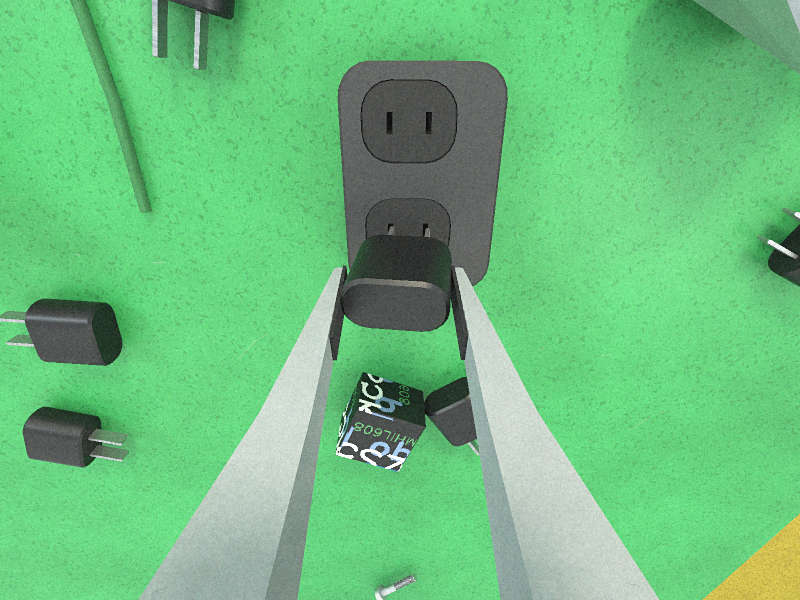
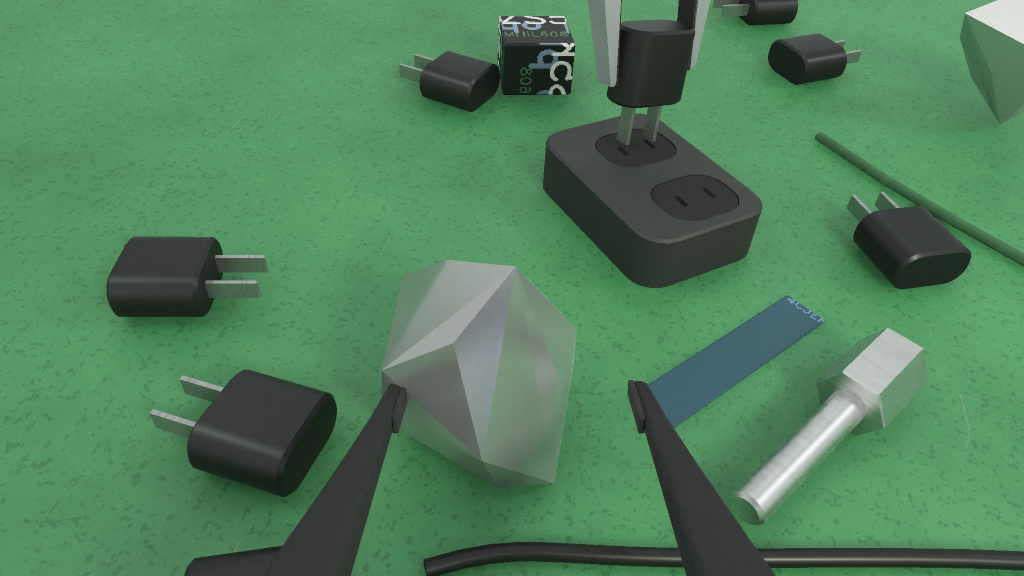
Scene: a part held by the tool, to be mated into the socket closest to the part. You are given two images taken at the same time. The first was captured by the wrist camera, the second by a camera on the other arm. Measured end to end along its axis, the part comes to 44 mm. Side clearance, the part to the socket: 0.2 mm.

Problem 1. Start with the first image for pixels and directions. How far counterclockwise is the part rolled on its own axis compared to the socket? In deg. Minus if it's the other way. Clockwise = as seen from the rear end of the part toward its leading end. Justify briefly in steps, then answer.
Across its leading end, its midline runs from [390, 233] to [429, 235]
Matched to the socket, that would run from [390, 233] to [429, 235]
So it's rolled about 0°
Answer: 0

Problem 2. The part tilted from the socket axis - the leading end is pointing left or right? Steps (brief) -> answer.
Leading end at [410, 234]
30 mm back along its center line: [400, 280]
If it were straight, that would be at [412, 269]
The difference has a component of 13.5 px left
At about 3.37 px/mm, that's 13.5 / 3.37 = 4.0 mm
Its rear end leans asin(4.0 / 30) = 8° that way, so its leading end points right
Answer: right

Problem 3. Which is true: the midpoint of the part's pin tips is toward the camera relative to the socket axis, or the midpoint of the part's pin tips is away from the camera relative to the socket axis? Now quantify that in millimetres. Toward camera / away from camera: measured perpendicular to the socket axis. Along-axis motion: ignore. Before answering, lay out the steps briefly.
The first image: leading end at [410, 234], socket at [408, 232]
The second image: leading end at [635, 141], socket at [635, 147]
Let g be the gap along the axis, d the offset away from the first image's camera, and s the offset to the right in the first image
s ≈ 0.7 mm
In the first image it looks 0.9 mm out along the axis: 0.33 g + 0.94 d - 0.01 s = 0.9
In the second image it looks 2.3 mm out along the axis: 0.86 g + 0.36 d - 0.36 s = 2.3
Solving: g = 3.0 mm, d = -0.1 mm
Answer: toward, 0.1 mm

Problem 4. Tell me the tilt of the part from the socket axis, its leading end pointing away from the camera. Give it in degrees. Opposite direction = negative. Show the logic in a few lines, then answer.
If it were straight, the part would be seen about 20° from end-on
It's seen about 27° from end-on
Its rear end leans 27 - 20 = 7° away from the camera, so its leading end points toward the camera
Answer: -7

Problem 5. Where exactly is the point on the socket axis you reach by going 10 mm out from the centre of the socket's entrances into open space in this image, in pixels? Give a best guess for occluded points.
[408, 242]

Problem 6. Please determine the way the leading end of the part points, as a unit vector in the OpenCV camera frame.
[0.12, -0.57, 0.81]

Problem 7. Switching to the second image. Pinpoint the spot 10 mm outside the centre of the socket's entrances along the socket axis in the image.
[639, 124]

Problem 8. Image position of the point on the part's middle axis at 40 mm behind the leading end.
[655, 36]

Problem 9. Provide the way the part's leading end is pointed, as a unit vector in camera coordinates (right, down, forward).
[-0.10, 0.84, 0.53]

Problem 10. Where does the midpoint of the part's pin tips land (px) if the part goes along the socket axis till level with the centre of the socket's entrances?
[634, 147]

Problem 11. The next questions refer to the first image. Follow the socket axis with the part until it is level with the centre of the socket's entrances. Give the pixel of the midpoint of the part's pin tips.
[409, 232]
